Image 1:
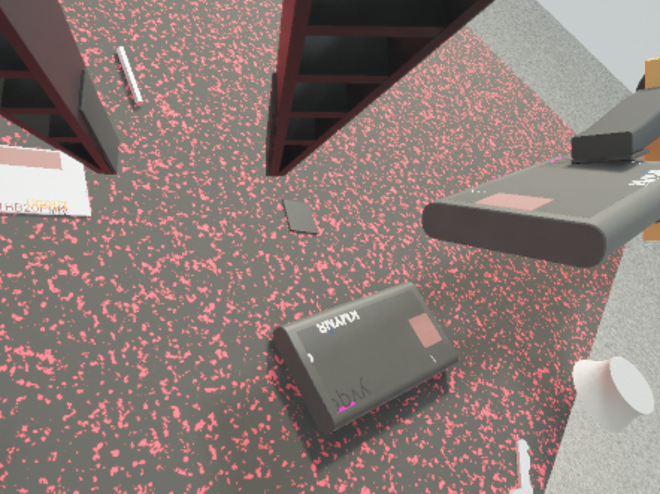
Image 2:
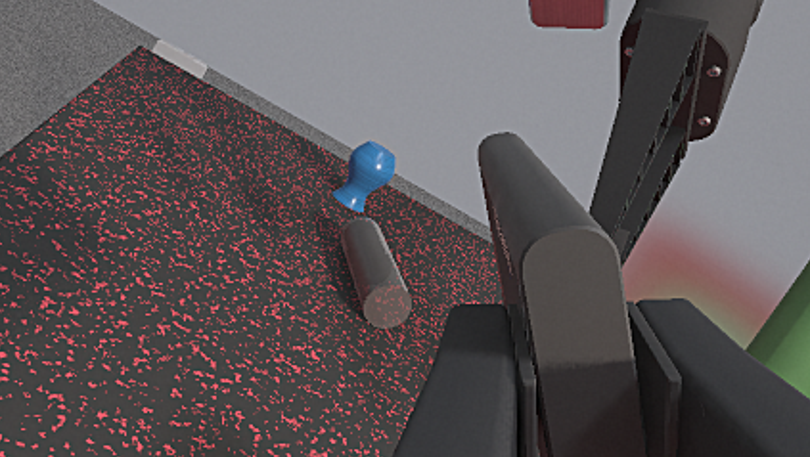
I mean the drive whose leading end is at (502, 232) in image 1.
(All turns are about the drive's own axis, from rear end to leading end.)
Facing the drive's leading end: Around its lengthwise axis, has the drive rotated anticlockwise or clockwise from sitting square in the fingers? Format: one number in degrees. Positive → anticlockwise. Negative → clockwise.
-8
